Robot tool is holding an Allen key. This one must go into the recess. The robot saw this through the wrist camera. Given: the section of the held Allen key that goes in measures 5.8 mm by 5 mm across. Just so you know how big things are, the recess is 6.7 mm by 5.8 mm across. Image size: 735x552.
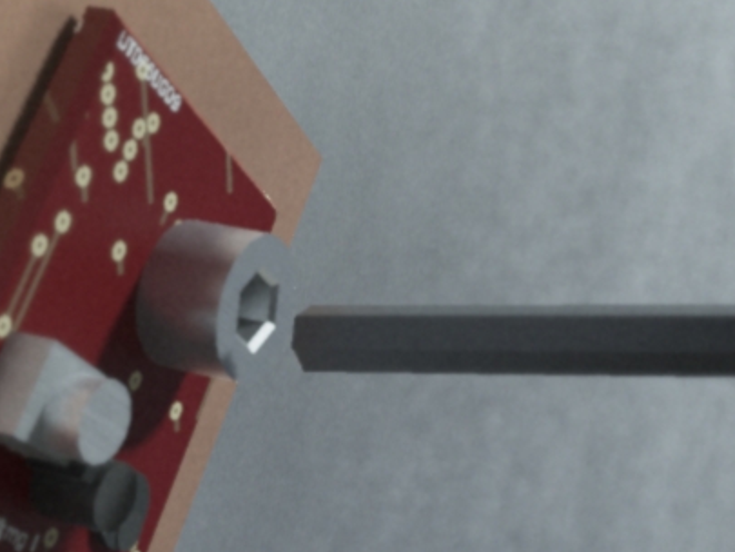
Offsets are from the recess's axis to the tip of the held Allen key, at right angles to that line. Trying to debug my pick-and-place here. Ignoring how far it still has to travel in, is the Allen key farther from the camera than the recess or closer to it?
Closer
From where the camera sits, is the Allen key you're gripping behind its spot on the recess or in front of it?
In front
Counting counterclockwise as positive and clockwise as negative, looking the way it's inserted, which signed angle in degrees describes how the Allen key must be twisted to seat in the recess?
20°
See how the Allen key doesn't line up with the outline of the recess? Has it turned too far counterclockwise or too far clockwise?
clockwise
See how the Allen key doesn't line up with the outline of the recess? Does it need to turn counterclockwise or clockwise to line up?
counterclockwise
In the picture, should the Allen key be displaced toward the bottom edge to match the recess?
No
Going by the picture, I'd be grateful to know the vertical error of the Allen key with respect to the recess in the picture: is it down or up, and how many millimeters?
Down, 1.7 mm
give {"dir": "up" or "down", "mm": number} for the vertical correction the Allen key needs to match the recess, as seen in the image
{"dir": "up", "mm": 1.7}
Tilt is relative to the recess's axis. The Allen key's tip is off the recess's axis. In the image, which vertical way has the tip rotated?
Down
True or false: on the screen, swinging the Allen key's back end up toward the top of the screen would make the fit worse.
True
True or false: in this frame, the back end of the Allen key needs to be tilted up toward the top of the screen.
False
